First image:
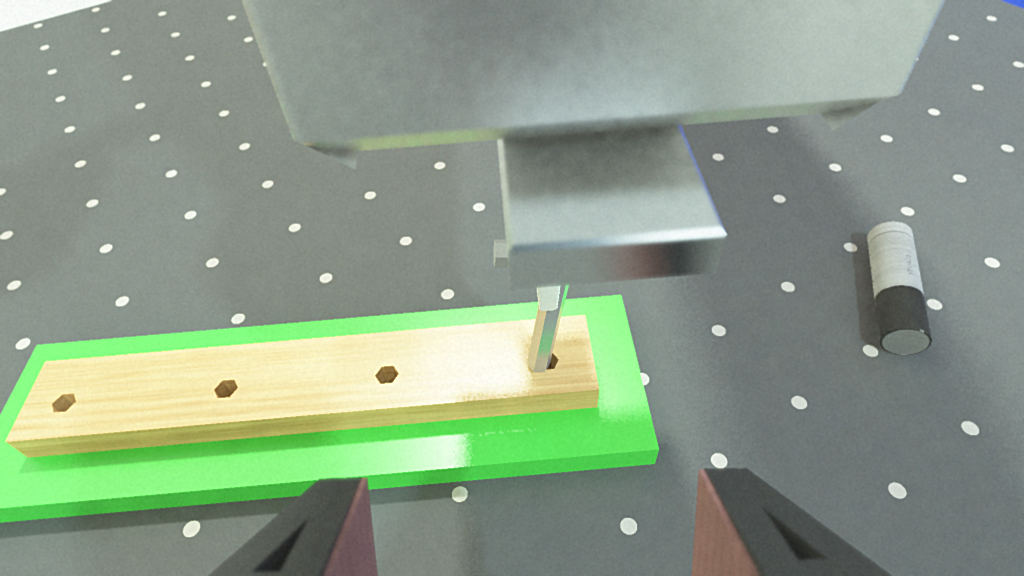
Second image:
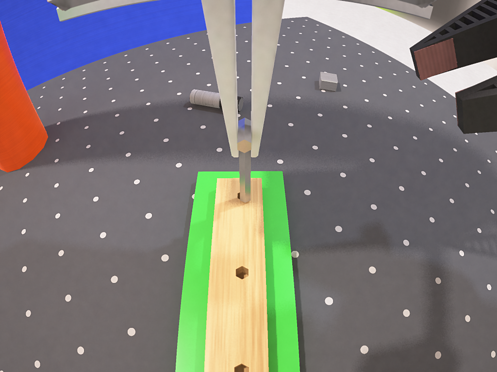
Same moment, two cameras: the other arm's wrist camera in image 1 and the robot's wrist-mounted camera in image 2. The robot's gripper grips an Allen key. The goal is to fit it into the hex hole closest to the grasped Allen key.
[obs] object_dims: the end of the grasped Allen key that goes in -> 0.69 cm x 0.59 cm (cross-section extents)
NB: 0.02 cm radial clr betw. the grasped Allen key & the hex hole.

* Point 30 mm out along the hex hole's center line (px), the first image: (546, 296)
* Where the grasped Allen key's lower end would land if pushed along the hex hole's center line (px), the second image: (245, 199)
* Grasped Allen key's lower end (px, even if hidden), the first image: (538, 364)
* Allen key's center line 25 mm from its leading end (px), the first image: (549, 311)
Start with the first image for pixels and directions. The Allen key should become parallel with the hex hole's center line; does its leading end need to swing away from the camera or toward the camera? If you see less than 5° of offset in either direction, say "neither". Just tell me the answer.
neither
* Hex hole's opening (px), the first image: (546, 360)
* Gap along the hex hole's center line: 1 mm
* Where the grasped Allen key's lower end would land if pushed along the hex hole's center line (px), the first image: (538, 365)
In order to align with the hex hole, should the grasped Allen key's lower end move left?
No
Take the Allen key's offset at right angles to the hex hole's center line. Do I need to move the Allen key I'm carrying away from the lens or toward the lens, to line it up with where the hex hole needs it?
I need to move it away from the lens.
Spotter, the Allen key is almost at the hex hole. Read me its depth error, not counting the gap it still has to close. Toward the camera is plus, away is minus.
+2 mm
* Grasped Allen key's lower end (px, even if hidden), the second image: (245, 198)
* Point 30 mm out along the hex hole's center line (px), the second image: (241, 158)
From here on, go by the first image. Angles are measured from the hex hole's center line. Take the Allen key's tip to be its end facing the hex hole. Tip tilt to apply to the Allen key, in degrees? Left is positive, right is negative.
-8.0°
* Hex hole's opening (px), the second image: (242, 195)
